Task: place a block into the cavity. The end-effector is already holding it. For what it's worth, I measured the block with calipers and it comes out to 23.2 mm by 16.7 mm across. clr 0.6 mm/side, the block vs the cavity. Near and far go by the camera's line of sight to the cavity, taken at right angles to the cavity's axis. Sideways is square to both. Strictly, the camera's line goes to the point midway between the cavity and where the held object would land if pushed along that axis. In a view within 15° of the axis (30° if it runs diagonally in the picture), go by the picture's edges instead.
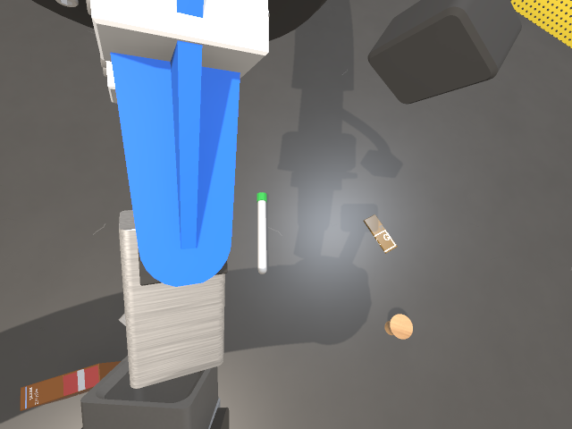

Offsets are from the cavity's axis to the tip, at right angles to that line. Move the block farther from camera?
Yes

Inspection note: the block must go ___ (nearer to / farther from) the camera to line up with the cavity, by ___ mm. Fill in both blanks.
Farther from, 12.1 mm

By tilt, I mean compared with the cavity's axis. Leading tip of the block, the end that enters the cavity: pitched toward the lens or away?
Away

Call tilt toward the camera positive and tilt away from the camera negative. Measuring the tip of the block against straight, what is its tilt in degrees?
-9°

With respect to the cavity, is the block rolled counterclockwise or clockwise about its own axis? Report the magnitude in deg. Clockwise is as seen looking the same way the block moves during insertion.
32 degrees counterclockwise

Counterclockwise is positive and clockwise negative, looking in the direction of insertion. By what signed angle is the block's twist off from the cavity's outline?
+32°

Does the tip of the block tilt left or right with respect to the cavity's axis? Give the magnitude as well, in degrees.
1 degree left

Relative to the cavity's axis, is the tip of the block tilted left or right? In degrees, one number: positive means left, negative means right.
1

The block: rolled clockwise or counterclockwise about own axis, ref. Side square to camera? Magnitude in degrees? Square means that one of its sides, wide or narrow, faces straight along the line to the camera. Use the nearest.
7 degrees counterclockwise

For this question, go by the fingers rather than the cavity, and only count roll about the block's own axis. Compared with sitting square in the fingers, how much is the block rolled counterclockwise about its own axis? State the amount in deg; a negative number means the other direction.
0
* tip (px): (176, 355)
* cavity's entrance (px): (156, 376)
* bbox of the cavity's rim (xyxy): [99, 357, 204, 398]
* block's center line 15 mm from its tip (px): (175, 308)
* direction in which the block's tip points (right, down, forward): [-0.07, 0.97, 0.25]
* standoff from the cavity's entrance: 12.0 mm
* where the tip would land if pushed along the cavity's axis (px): (178, 395)
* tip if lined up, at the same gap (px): (154, 339)
